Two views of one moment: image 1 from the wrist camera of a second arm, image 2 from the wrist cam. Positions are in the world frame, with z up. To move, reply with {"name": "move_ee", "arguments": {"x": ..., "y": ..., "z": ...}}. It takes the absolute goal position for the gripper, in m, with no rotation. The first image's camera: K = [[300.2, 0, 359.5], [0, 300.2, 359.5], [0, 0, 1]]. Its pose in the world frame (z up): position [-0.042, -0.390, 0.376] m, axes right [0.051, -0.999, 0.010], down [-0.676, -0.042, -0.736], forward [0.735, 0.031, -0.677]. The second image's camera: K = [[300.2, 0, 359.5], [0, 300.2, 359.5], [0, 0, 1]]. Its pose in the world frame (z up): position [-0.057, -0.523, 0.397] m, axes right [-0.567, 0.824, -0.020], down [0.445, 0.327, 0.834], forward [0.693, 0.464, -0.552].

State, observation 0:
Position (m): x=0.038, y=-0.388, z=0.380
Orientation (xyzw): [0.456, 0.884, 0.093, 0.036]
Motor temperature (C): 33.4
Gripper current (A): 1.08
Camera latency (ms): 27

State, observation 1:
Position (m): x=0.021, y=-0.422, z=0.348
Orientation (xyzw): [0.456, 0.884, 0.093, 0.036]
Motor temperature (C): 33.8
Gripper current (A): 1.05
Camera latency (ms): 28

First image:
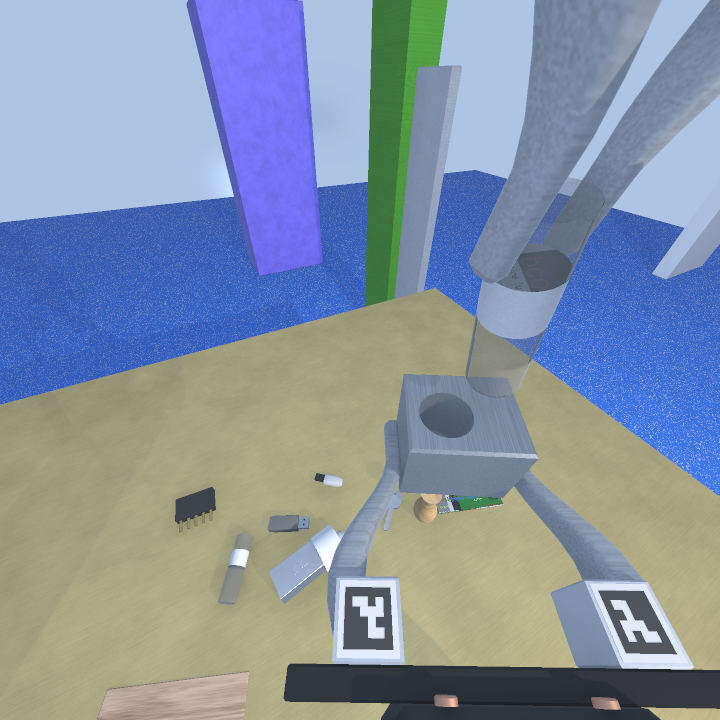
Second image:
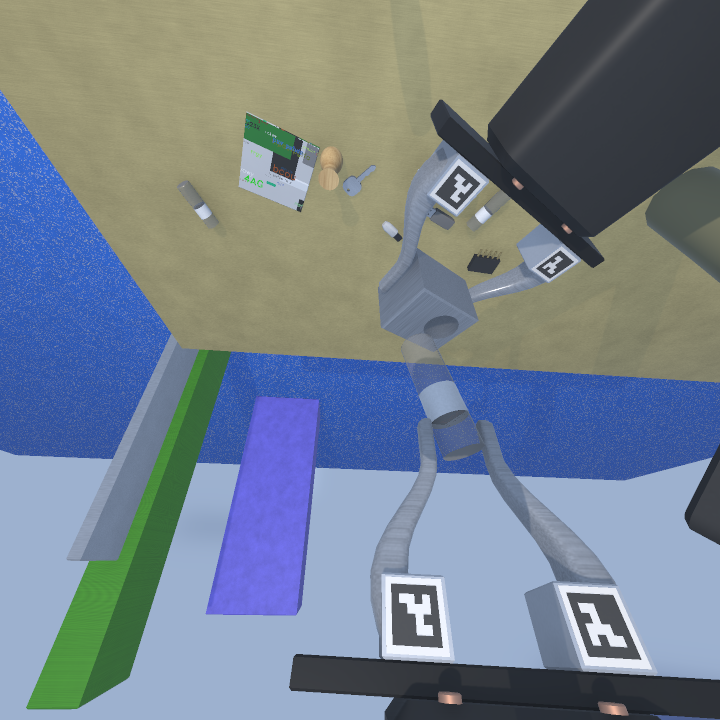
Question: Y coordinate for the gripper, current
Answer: -0.422 m
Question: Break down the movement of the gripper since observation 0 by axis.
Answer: x=-0.017, y=-0.034, z=-0.032
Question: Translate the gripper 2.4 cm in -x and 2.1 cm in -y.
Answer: {"name": "move_ee", "arguments": {"x": -0.003, "y": -0.443, "z": 0.348}}
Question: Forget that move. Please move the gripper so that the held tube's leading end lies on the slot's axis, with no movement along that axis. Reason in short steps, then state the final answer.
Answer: Now at x=0.021, y=-0.422, z=0.348
Move by x=-0.007, y=0.014, z=0.000
x: 0.021 - 0.007 = 0.014
y: -0.422 + 0.014 = -0.408
z: 0.348 + 0.000 = 0.348
Answer: {"name": "move_ee", "arguments": {"x": 0.014, "y": -0.408, "z": 0.348}}
